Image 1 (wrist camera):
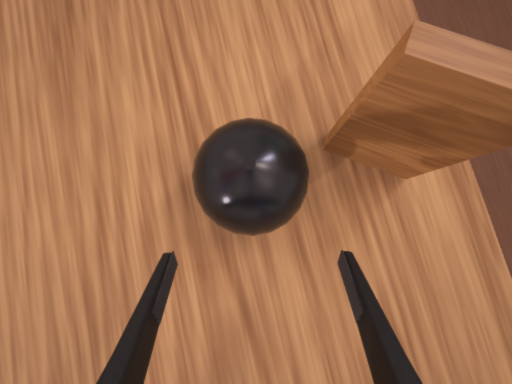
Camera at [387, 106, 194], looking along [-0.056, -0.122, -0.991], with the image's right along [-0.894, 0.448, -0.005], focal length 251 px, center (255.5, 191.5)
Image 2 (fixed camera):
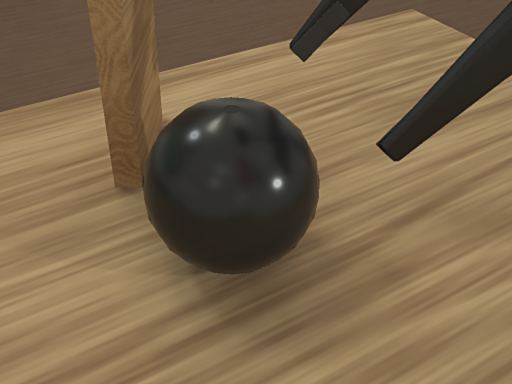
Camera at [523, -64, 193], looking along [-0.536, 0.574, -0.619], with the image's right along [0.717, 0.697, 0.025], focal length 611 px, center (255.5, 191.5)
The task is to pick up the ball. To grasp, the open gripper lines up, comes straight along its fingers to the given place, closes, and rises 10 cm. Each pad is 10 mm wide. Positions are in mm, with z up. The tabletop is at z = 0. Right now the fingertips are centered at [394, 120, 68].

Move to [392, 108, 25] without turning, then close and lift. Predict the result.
It slips out as the fingers close.
